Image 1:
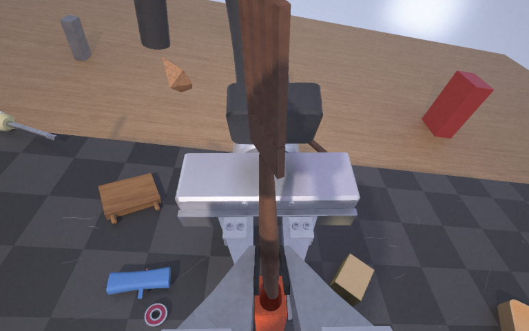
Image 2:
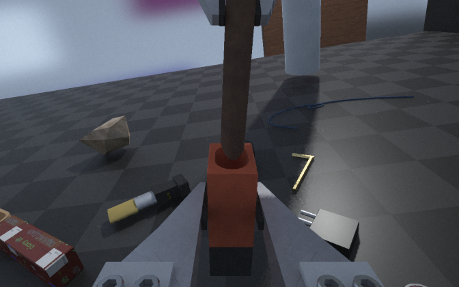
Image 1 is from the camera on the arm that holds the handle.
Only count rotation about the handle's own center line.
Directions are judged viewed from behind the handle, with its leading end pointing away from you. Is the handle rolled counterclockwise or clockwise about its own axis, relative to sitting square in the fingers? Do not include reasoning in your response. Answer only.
Counterclockwise
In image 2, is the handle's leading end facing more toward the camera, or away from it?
Away
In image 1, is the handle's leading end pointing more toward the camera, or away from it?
Away
